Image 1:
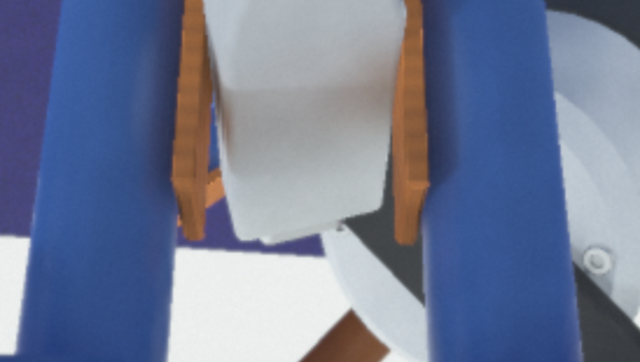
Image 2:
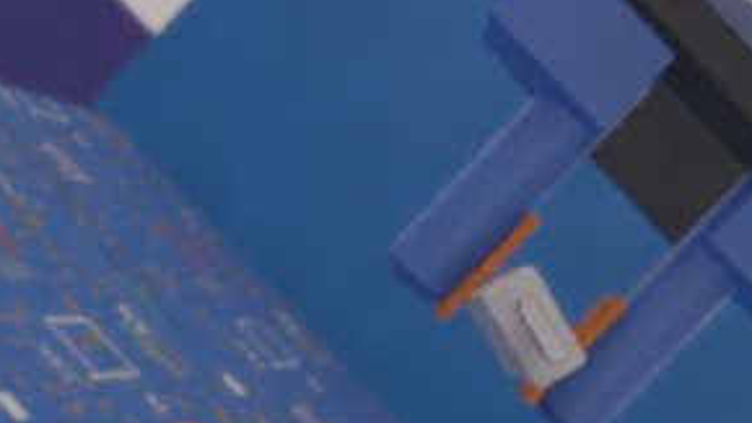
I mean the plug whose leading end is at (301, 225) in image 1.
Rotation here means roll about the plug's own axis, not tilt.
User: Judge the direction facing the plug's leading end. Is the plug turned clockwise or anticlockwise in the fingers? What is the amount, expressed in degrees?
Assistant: clockwise, 15 degrees
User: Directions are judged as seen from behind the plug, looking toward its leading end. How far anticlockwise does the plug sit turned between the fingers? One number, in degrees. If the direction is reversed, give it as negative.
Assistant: 15
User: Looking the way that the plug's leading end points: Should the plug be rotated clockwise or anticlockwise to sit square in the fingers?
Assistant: clockwise
